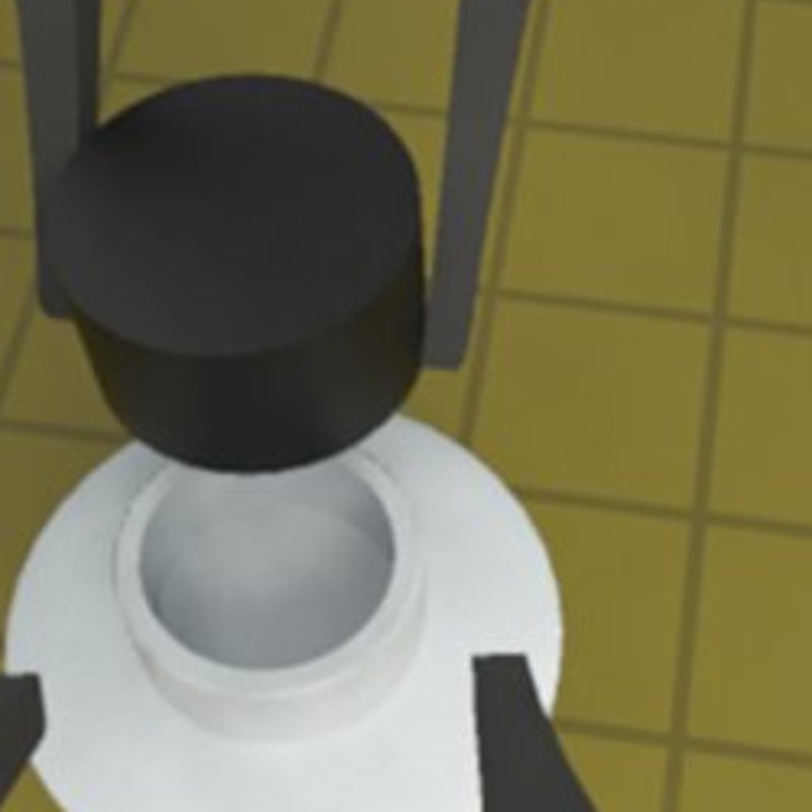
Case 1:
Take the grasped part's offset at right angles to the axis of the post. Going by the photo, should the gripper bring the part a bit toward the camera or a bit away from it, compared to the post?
A bit toward the camera, 34.4 mm.
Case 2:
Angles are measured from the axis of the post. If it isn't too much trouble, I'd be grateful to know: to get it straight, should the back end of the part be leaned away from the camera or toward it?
Toward
